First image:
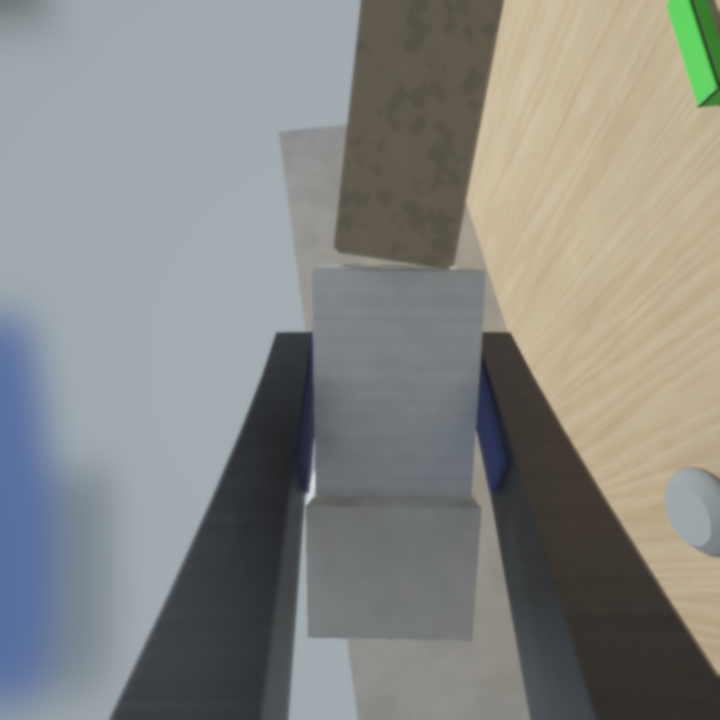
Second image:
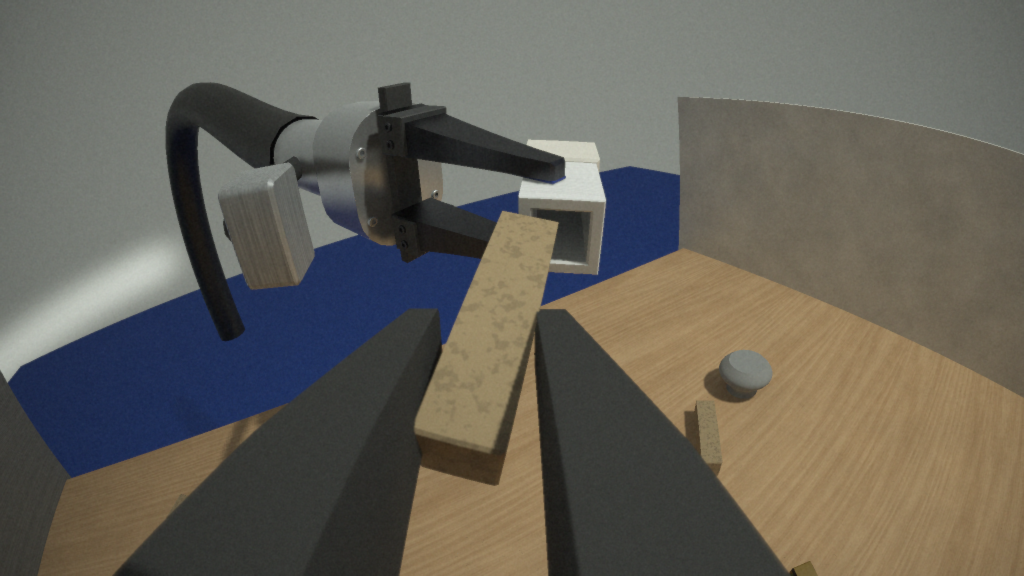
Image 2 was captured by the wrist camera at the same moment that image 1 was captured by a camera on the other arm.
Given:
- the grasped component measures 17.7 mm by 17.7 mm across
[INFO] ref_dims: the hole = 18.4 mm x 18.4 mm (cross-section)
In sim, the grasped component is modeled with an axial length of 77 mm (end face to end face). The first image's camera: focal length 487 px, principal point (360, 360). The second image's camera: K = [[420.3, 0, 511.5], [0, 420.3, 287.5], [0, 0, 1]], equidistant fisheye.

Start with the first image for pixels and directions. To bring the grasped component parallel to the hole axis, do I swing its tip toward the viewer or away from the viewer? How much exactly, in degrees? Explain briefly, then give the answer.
If it were straight, the grasped component would be seen about 90° from end-on
It's seen about 84° from end-on
Its tail end leans 90 - 84 = 6° toward the viewer, so its tip points away from the viewer
Answer: 6° toward
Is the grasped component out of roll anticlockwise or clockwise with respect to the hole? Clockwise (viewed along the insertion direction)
clockwise
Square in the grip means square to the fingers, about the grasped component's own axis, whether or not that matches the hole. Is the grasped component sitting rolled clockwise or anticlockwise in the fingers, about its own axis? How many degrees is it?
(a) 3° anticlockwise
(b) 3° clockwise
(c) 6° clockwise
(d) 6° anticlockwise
c
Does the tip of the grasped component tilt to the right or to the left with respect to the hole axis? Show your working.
Tip at (397, 255)
30 mm back along its center line: (429, 43)
If it were straight, that would be at (402, 49)
The difference has a component of 26.3 px to the right
At about 6.9 px/mm, that's 26.3 / 6.9 = 3.8 mm
Its tail end leans asin(3.8 / 30) = 7° that way, so its tip points to the left
Answer: left
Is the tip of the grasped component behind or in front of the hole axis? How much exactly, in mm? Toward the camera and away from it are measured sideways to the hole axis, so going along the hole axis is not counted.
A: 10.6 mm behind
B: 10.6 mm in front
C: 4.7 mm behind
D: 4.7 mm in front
B
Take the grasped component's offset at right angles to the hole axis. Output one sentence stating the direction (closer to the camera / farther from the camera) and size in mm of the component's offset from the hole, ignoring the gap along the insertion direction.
The component is 10.6 mm closer to the camera.
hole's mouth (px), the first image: (394, 265)
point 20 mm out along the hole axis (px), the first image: (397, 149)
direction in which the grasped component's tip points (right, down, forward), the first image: [-0.13, 0.94, 0.32]
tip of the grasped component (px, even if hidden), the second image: (527, 238)
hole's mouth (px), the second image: (560, 237)
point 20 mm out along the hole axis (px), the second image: (560, 269)
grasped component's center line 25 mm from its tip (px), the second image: (511, 288)
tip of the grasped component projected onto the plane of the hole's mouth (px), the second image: (527, 235)
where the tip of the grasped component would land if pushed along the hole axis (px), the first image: (396, 267)
